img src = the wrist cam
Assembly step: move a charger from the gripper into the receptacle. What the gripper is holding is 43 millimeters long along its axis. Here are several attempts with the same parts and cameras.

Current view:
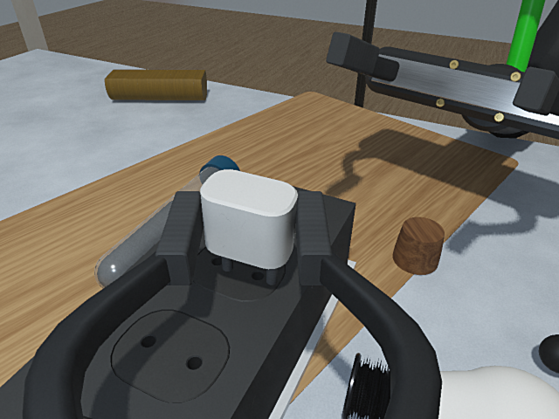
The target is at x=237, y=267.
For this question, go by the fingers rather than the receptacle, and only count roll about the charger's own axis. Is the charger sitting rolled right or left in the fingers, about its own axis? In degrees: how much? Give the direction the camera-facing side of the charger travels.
Left, 20 deg
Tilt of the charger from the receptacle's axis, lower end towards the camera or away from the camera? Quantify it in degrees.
Away, 3 deg
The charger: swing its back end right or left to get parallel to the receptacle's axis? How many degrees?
Left, 2 deg
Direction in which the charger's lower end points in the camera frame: [-0.04, 0.77, 0.64]
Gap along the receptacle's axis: 0.7 mm

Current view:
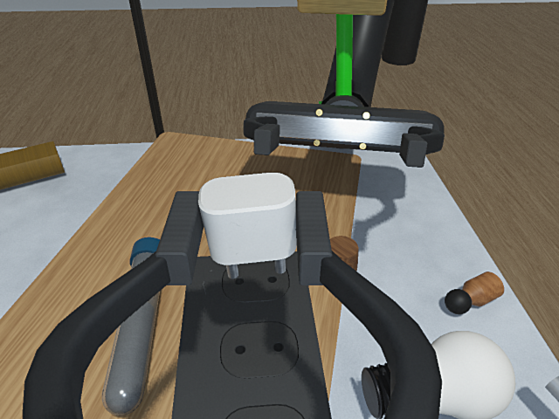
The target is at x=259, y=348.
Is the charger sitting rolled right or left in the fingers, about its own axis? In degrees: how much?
Right, 5 deg
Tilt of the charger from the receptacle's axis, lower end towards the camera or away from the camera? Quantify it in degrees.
Away, 2 deg
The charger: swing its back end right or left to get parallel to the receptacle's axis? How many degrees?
Right, 3 deg
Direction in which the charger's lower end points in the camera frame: [0.05, 0.74, 0.67]
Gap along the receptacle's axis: 58.6 mm

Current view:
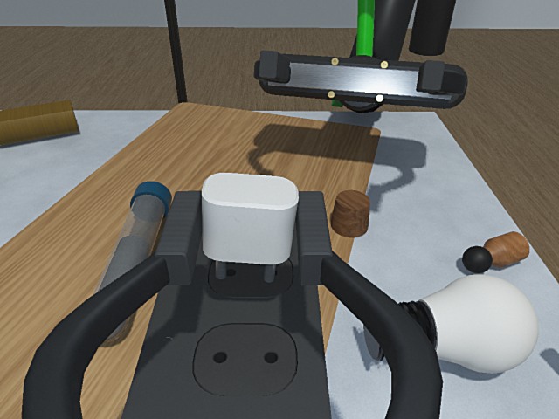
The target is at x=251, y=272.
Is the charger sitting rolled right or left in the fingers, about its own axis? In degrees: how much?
0 deg
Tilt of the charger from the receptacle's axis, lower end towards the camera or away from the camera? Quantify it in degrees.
0 deg
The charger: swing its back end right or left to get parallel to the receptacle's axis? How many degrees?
Left, 5 deg
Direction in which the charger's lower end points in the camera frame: [-0.09, 0.80, 0.60]
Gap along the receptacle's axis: 16.3 mm

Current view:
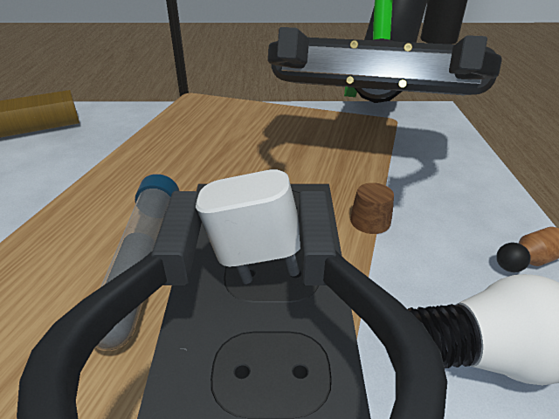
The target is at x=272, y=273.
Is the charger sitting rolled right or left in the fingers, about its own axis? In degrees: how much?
0 deg
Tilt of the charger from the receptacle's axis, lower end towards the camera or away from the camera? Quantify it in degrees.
Towards, 2 deg
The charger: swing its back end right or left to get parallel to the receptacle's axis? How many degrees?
Right, 13 deg
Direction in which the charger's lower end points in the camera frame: [0.23, 0.79, 0.58]
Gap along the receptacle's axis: 2.7 mm

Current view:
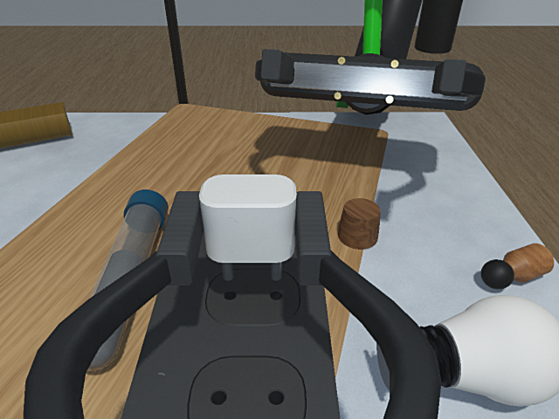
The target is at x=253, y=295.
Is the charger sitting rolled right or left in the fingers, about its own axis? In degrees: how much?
0 deg
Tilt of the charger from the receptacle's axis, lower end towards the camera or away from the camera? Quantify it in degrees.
0 deg
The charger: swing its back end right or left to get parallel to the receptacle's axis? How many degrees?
0 deg
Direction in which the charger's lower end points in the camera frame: [0.00, 0.80, 0.61]
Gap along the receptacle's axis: 10.3 mm

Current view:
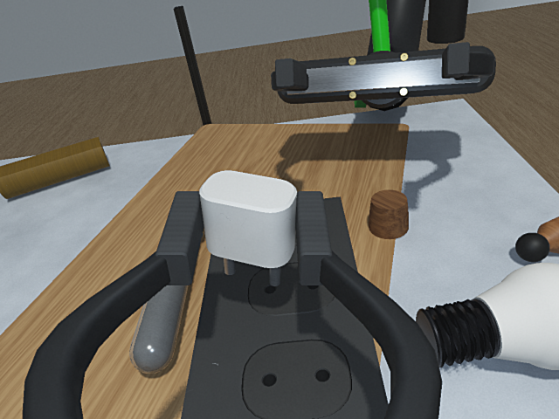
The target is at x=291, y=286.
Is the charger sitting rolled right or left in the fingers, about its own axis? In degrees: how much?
Left, 18 deg
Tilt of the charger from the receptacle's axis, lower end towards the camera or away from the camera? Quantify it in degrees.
Away, 3 deg
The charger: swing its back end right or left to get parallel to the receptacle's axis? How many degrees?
Left, 8 deg
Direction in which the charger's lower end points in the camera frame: [0.00, 0.80, 0.61]
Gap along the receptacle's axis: 17.8 mm

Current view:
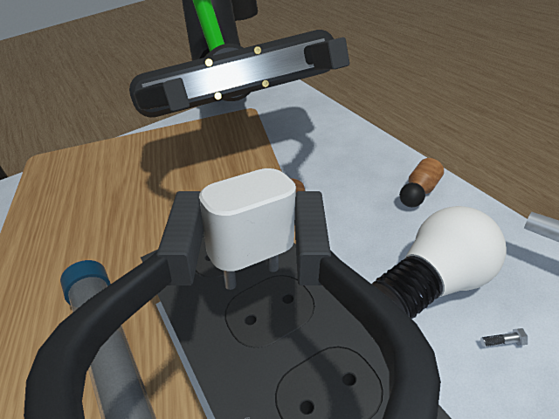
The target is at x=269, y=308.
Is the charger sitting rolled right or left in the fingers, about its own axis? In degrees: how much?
Right, 30 deg
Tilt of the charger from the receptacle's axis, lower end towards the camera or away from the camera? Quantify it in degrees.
Towards, 4 deg
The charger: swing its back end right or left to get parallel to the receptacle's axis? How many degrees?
Left, 8 deg
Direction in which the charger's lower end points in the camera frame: [0.00, 0.80, 0.61]
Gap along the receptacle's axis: 24.2 mm
